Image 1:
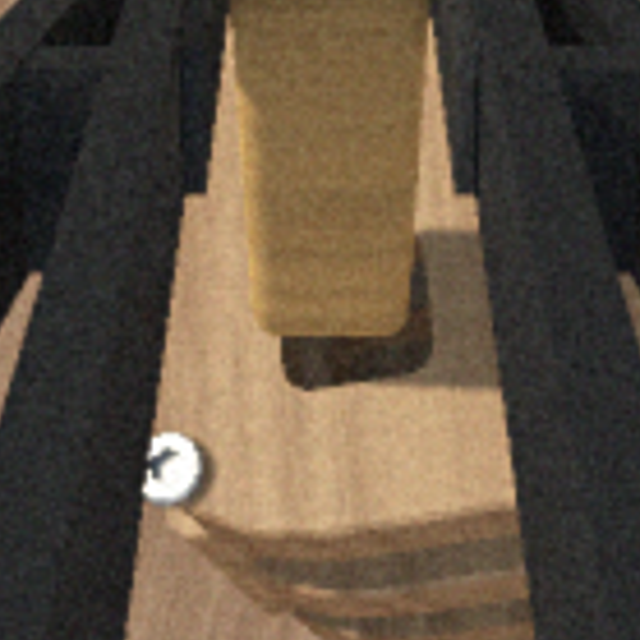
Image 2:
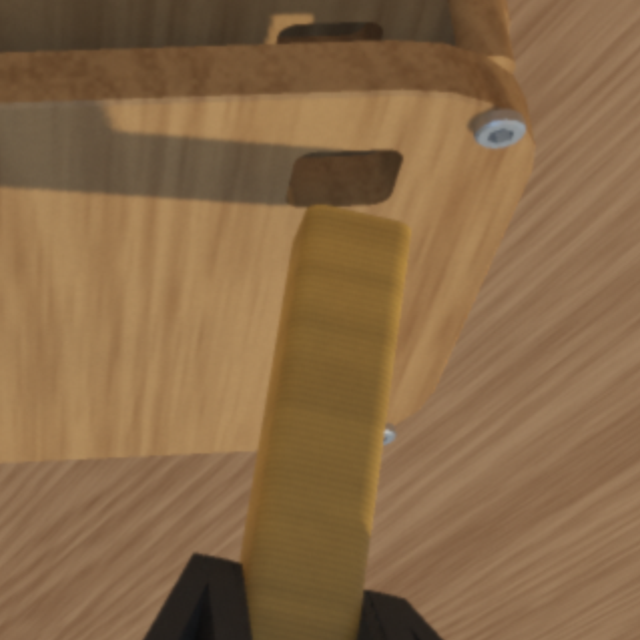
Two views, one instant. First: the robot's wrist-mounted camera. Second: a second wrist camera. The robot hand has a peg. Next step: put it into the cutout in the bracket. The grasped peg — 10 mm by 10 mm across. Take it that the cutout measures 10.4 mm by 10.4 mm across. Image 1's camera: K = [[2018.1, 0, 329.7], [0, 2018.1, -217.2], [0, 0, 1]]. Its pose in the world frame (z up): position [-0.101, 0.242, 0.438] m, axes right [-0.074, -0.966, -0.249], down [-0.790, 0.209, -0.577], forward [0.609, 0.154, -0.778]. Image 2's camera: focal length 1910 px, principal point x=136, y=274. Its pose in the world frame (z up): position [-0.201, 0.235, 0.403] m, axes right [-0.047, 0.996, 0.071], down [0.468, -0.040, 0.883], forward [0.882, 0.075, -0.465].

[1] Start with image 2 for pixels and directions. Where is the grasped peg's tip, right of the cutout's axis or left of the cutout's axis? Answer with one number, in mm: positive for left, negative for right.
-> 0
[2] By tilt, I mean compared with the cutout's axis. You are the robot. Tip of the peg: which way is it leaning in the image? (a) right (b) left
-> a
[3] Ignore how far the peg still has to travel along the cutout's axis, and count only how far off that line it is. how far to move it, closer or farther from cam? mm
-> closer, 1 mm
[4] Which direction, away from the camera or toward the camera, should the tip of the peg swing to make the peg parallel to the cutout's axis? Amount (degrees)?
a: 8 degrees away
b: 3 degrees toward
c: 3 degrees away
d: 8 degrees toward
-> b
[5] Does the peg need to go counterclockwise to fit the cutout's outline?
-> Yes
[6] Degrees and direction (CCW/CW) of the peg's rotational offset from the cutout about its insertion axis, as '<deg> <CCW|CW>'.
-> 4 CW
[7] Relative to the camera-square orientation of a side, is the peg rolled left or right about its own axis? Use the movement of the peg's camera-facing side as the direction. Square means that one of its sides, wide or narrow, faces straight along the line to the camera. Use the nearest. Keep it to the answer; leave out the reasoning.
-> right
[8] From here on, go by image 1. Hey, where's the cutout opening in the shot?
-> x=353, y=307
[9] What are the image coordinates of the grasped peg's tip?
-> x=330, y=263
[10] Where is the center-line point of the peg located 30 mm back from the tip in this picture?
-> x=330, y=21
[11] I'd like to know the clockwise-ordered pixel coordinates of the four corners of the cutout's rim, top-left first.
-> x=274, y=249, x=421, y=222, x=437, y=369, x=283, y=395
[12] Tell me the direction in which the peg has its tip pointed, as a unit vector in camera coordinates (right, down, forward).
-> [0.00, 0.62, 0.79]
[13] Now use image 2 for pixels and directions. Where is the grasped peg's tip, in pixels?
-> x=350, y=238
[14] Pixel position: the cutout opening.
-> x=343, y=179
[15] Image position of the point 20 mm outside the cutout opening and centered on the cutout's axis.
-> x=370, y=369
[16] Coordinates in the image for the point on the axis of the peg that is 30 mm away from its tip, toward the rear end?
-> x=306, y=535
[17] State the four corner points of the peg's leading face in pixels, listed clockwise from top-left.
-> x=309, y=201, x=415, y=224, x=390, y=273, x=288, y=251
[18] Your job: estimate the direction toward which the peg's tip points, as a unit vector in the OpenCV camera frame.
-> [0.18, -0.87, 0.46]
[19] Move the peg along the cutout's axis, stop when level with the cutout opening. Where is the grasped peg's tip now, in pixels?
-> x=342, y=182
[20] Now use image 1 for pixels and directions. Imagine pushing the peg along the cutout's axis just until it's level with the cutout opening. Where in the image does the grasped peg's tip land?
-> x=352, y=298
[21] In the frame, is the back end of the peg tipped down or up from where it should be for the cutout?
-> up
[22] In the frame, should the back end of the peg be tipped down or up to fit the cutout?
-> down
